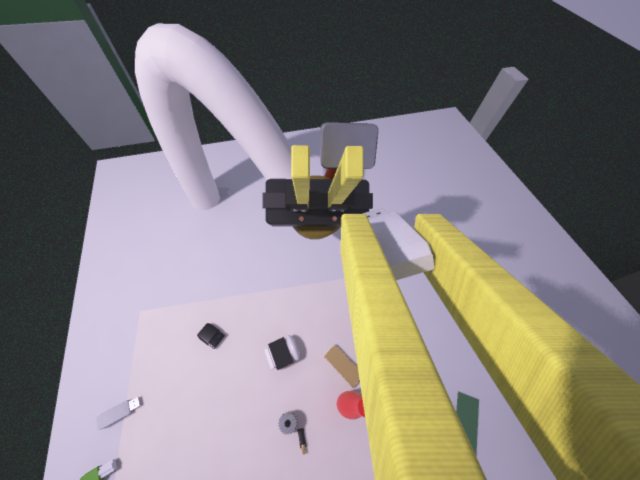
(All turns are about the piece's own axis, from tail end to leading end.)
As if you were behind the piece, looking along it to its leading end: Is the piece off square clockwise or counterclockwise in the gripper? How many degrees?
Counterclockwise, 17°
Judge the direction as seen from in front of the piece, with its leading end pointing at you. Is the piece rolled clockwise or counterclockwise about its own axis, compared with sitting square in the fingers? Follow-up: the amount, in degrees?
Clockwise, 17°
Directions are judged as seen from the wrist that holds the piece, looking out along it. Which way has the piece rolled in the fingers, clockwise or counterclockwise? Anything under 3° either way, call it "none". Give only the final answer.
Counterclockwise
